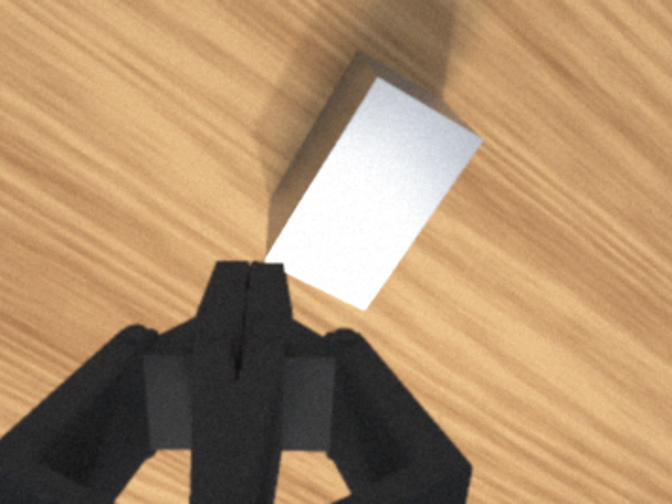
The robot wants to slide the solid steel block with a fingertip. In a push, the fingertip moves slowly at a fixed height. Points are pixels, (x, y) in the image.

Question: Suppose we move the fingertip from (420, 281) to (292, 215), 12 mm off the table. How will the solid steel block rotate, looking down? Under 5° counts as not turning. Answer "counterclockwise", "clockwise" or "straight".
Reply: clockwise
